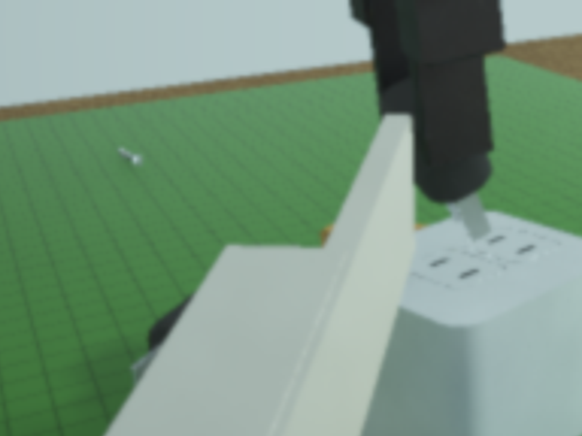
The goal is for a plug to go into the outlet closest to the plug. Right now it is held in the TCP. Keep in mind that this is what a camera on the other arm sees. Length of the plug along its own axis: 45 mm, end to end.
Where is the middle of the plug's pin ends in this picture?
[473, 226]

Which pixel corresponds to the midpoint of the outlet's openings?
[453, 267]

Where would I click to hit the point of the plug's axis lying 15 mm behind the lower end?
[455, 185]

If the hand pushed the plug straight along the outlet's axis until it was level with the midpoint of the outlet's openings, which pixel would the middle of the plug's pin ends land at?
[474, 270]

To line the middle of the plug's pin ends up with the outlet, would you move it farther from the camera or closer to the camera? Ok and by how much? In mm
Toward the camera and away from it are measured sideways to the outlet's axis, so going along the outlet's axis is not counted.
Can't tell exactly from this view: probably between 3.0 mm closer and 7.0 mm farther. I'd look again from closer, or from another side.

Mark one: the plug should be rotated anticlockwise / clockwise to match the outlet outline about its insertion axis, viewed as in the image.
anticlockwise

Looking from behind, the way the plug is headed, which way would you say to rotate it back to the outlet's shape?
Counterclockwise.

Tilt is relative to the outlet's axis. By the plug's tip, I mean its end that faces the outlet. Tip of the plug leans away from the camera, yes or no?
Yes

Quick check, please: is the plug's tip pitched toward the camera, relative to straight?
No

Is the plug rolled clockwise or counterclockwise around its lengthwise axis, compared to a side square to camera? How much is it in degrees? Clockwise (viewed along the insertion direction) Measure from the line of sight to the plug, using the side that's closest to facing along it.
Unclear from this view: somewhere between 2 deg counterclockwise and 31 deg counterclockwise. I'd look again from closer, or from another side.

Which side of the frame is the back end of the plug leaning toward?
Left

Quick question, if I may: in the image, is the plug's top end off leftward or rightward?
It is off 17° leftward.
